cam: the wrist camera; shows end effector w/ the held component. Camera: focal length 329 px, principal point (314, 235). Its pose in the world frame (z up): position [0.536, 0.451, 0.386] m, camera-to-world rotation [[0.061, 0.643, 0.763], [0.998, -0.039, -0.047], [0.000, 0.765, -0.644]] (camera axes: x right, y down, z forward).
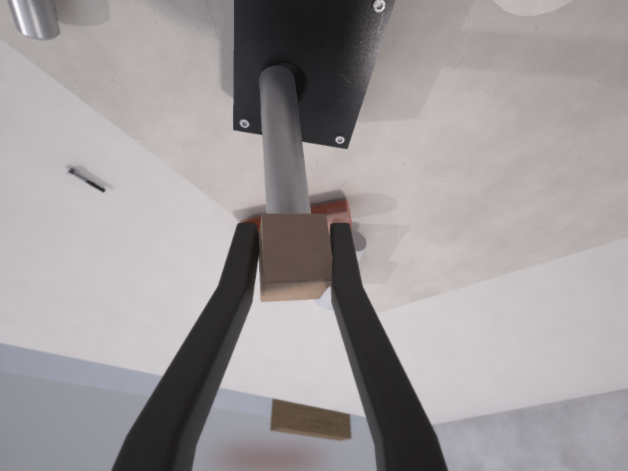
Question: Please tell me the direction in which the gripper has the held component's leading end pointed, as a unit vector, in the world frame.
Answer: [-0.26, -0.09, -0.96]
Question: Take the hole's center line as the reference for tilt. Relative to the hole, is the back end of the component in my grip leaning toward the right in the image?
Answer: Yes
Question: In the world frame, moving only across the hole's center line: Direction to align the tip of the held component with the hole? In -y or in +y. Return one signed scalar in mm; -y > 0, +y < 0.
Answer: -3.1
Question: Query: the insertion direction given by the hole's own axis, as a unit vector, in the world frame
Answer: [0.00, 0.00, -1.00]
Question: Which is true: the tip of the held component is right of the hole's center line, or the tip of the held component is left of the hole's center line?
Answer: Left
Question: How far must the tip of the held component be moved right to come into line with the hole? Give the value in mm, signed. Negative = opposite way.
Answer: 4.0
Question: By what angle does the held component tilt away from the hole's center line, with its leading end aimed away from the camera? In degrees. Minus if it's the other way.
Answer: -13
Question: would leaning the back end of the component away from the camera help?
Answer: no
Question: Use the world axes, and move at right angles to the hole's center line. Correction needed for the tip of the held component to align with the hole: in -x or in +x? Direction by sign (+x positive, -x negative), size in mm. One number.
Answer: 3.7
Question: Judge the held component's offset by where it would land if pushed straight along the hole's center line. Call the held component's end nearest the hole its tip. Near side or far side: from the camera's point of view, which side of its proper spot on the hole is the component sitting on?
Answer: Near side
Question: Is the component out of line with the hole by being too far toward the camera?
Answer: Yes
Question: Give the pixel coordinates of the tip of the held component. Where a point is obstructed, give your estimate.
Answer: (276, 78)
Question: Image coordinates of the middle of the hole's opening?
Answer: (285, 84)
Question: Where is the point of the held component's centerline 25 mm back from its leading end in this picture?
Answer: (280, 122)
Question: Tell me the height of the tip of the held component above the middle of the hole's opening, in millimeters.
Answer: 1.7
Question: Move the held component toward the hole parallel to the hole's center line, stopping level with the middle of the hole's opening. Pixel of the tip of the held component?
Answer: (277, 76)
